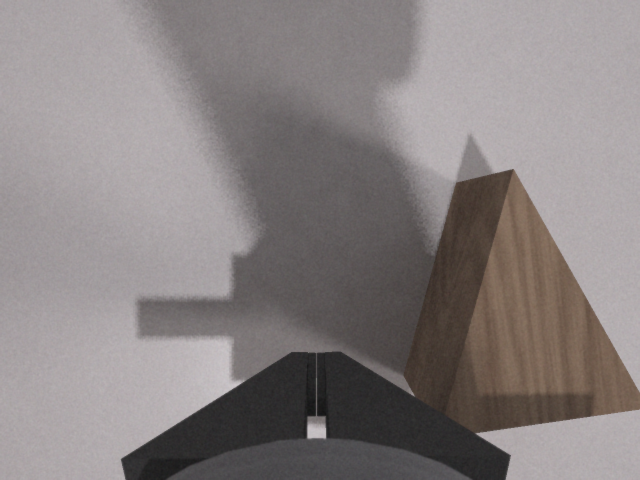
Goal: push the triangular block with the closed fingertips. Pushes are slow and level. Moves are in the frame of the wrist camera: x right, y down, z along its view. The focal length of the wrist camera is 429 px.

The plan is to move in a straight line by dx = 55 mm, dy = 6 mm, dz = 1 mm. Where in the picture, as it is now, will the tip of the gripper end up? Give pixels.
(510, 379)

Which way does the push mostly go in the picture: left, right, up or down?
right

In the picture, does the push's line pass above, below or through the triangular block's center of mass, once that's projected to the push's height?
Below it

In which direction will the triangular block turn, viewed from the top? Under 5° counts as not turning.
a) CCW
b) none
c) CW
a

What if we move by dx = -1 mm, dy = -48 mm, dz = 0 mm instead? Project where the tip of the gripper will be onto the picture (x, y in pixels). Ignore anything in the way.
(313, 190)

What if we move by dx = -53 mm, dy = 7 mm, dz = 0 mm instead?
(130, 383)
